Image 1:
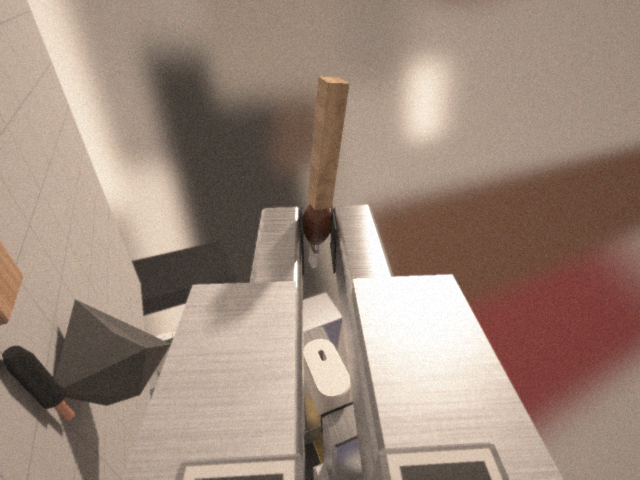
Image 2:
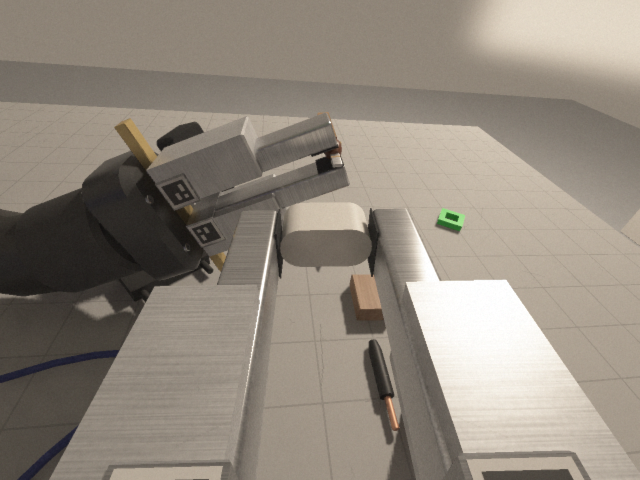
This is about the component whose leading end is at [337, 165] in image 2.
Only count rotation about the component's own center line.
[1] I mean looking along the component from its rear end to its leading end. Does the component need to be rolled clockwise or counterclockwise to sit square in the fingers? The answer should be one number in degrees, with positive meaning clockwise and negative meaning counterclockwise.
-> 17
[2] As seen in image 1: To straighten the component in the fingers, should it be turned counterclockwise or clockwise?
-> clockwise
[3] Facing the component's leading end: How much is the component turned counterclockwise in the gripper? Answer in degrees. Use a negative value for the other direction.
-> -17
